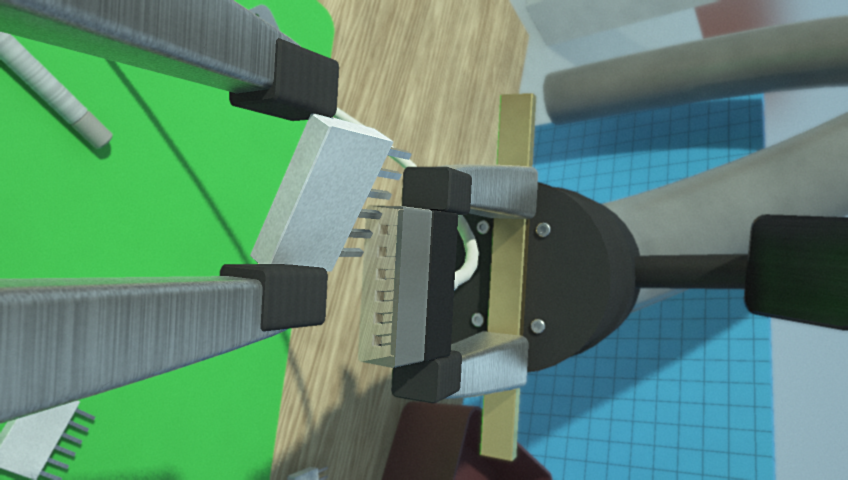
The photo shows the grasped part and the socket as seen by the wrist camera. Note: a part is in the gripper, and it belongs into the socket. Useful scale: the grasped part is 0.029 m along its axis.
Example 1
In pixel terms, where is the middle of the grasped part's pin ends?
(383, 205)
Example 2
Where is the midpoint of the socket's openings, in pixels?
(380, 285)
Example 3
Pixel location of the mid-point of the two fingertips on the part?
(308, 193)
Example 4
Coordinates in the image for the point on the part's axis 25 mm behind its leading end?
(303, 195)
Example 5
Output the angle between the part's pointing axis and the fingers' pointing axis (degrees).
0.4°
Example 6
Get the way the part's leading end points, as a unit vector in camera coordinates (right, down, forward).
[0.57, 0.02, 0.82]
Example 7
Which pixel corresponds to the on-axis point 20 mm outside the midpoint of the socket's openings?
(317, 287)
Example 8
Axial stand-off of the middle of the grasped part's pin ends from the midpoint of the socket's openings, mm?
0 mm
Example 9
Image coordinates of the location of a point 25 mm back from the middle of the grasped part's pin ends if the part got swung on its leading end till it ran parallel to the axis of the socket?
(303, 195)
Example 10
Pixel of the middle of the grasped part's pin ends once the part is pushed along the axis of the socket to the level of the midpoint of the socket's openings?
(384, 205)
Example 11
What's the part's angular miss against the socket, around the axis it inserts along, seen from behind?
29.0 degrees clockwise
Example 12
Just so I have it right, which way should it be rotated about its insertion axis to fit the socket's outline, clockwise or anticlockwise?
Anticlockwise
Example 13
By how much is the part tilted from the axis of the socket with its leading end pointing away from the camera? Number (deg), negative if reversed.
-0.1
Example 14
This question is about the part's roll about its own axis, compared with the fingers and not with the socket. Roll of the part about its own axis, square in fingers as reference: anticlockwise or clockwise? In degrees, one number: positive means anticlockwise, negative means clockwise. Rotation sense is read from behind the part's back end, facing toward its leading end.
-29.0
